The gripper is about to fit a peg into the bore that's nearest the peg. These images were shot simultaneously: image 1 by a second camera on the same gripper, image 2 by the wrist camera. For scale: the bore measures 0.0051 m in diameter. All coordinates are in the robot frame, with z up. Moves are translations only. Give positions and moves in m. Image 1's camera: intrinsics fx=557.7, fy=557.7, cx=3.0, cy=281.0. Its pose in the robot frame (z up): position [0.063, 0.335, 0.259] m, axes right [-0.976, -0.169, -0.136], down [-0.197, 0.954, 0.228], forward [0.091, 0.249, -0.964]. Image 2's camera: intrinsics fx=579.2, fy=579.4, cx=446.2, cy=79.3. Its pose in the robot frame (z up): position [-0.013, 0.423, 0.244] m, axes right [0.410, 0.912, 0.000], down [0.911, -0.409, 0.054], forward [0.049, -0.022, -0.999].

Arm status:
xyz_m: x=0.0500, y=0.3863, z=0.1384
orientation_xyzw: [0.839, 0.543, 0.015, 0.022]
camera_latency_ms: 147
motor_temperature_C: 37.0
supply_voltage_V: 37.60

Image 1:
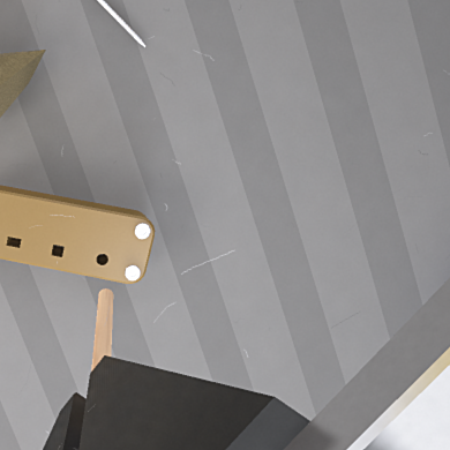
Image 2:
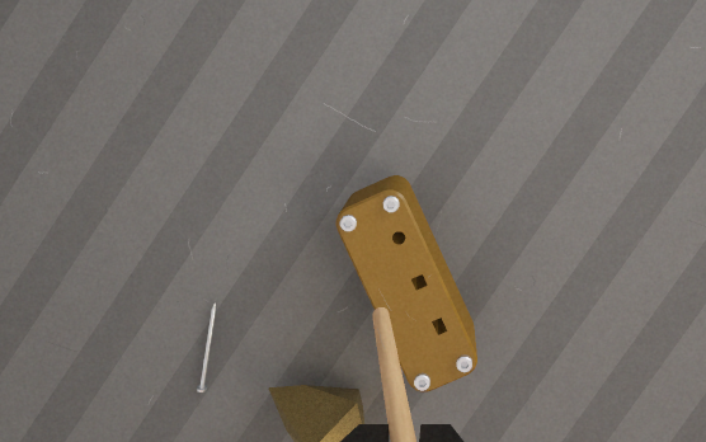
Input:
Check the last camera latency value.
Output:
147 ms
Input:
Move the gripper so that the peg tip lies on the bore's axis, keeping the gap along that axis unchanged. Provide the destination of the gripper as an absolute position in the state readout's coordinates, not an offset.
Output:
x=0.0489, y=0.3868, z=0.1384
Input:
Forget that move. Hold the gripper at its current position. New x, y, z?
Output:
x=0.0500, y=0.3863, z=0.1384
